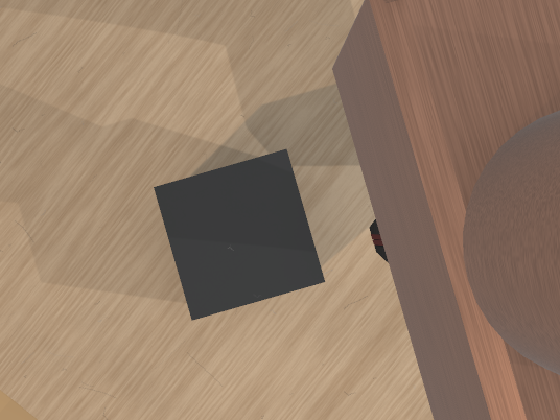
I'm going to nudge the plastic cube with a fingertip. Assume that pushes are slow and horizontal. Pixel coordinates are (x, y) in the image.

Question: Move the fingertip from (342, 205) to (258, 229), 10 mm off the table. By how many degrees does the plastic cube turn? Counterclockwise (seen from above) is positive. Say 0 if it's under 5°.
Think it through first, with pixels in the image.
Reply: In the image, it goes mostly left.
The center of mass is at (240, 234).
The push's line passes through the center of mass.
Pushing left, through the center of mass, slides it with almost no turn.
Answer: 0
